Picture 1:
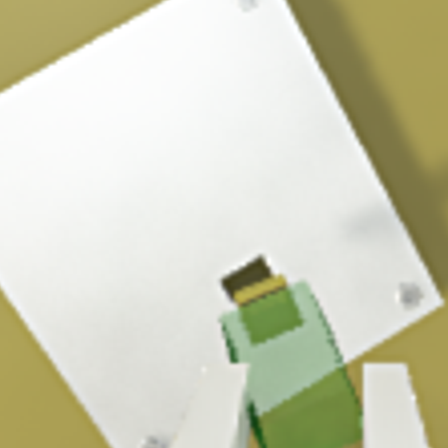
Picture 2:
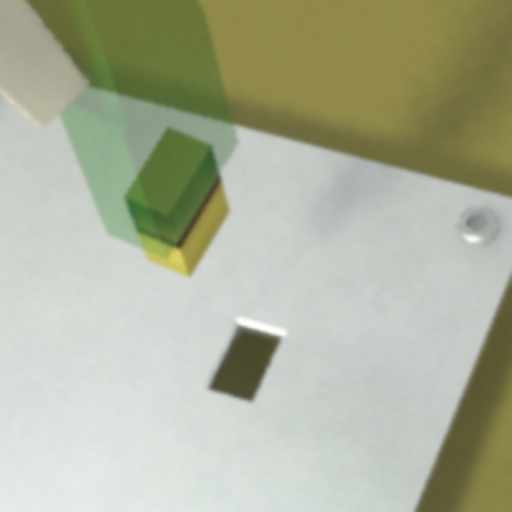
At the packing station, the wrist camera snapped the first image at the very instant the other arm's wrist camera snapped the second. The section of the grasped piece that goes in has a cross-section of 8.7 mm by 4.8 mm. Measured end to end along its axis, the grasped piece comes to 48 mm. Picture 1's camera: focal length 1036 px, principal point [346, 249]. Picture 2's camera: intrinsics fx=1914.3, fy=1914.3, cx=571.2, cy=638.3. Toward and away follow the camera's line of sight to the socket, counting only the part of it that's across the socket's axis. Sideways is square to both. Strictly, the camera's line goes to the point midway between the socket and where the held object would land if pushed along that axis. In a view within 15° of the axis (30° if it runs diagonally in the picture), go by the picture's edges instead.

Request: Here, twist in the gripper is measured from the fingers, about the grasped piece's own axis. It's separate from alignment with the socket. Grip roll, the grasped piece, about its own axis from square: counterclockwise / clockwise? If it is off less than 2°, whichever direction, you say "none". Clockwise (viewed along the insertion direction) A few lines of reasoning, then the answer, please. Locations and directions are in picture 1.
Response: Across its leading end, its midline runs from [240, 304] to [286, 284]
Square in the fingers, that would run from [238, 296] to [288, 293]
So it's rolled about 20° counterclockwise
Final answer: Counterclockwise

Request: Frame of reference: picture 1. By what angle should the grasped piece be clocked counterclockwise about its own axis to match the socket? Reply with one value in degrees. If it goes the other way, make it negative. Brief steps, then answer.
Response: Across its leading end, its midline runs from [240, 304] to [286, 284]
Matched to the socket, that would run from [241, 307] to [285, 282]
So it's rolled about 7° clockwise
Final answer: +7

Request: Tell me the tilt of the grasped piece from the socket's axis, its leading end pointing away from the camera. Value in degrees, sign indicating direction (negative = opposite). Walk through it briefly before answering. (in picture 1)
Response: Leading end at [263, 294]
30 mm back along its center line: [291, 371]
If it were straight, that would be at [301, 355]
The difference has a component of 8.7 px farther from the camera
At about 6.73 px/mm, that's 8.7 / 6.73 = 1.3 mm
Its rear end leans asin(1.3 / 30) = 2° that way, so its leading end points closer to the camera
Final answer: -2

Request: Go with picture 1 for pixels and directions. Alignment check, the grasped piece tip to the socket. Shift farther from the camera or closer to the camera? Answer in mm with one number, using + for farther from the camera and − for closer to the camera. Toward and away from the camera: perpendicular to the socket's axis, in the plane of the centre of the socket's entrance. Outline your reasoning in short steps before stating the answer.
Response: Picture 1: leading end at [263, 294], socket at [248, 280]
Picture 2: leading end at [189, 237], socket at [245, 359]
Let g be the gap along the axis, d the offset away from picture 1's camera, and s the offset to the right in picture 1
s ≈ 0.9 mm
In picture 1 it looks 3.3 mm out along the axis: 0.31 g + 0.95 d - 0.01 s = 3.3
In picture 2 it looks 13.3 mm out along the axis: 0.56 g - 0.47 d + 0.68 s = 13.3
Solving: g = 20.1 mm, d = -3.1 mm
Final answer: +3.1

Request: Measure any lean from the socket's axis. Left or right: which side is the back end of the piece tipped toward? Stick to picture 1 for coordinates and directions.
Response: Left

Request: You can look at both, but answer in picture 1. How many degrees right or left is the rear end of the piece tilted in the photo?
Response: 5° left.
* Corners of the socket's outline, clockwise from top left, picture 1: [219, 281], [262, 255], [276, 278], [234, 304]
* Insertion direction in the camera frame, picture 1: [-0.25, -0.24, 0.94]
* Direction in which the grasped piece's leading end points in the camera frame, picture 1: [-0.20, -0.31, 0.93]
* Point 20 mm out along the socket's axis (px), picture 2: [213, 251]
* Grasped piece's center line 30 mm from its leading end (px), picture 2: [129, 54]
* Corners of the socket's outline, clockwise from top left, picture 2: [238, 321], [281, 333], [251, 399], [207, 386]
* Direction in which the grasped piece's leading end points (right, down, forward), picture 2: [-0.01, 0.33, 0.94]
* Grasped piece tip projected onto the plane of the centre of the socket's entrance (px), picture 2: [223, 346]
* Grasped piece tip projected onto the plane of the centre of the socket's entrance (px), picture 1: [244, 264]

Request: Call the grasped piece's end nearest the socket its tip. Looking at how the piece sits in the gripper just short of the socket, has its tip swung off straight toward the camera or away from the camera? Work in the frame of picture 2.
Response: Its tip has swung 5° away from the camera.

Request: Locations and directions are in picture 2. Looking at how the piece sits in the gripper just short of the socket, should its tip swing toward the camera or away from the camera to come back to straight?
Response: Its tip should swing 5° toward the camera.

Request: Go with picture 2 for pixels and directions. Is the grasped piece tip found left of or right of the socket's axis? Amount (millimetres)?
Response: Left, 1.9 mm
